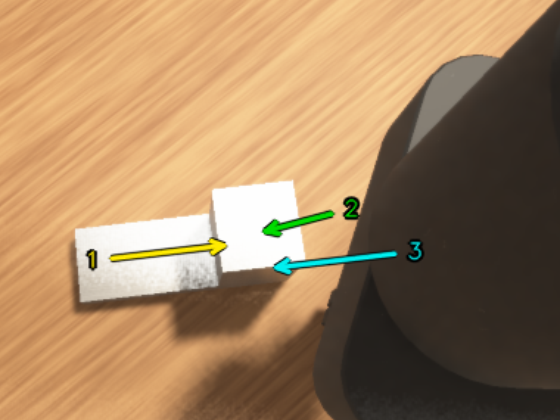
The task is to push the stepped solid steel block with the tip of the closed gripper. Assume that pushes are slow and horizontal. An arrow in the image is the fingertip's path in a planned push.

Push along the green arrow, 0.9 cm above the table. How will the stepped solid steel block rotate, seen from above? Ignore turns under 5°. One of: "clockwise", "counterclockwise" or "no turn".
no turn
